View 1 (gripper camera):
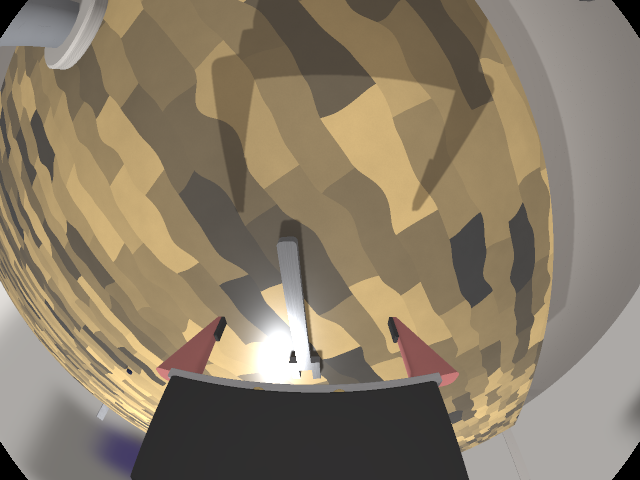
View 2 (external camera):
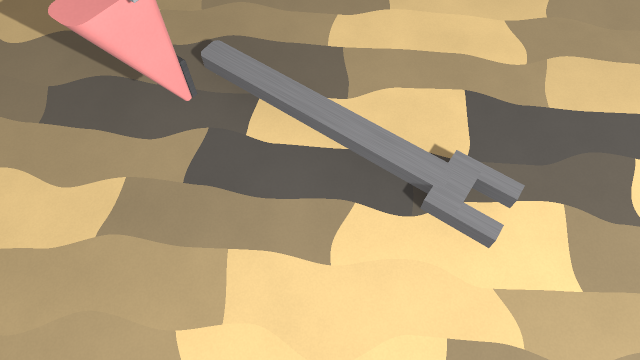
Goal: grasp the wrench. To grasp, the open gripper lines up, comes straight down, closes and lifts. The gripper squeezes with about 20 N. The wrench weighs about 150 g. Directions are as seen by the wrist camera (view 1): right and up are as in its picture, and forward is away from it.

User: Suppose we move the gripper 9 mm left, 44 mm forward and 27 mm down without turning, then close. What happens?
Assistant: The fingers miss it, and close on air.
